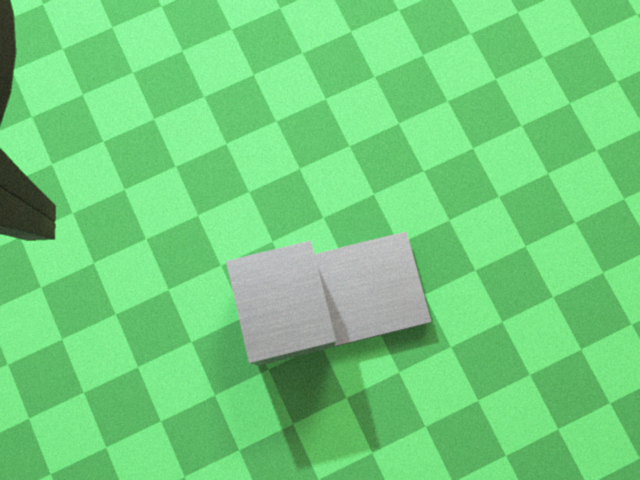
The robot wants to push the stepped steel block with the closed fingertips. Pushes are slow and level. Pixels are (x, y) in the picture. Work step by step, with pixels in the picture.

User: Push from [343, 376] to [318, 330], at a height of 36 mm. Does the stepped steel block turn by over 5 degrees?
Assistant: Center of mass: [301, 302]
The line of the push goes through the center of mass.
That leaves almost no lever to turn it.
Answer: No
